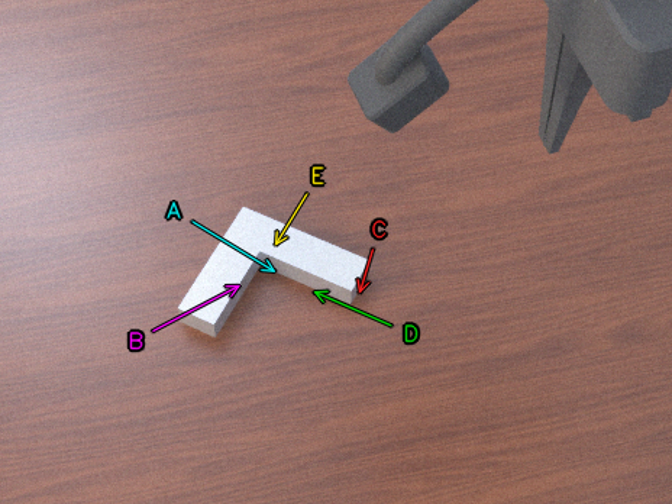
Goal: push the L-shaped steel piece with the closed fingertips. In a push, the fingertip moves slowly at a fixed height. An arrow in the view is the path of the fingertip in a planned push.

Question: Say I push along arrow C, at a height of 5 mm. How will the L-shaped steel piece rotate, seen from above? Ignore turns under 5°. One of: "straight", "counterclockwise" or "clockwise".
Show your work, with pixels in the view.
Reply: The push goes from (372, 249) to (359, 292).
In the view, it goes mostly down.
The center of mass is at (266, 267).
The push's line passes right of the center of mass.
Pushing down, right of the center of mass, turns it clockwise.
Answer: clockwise
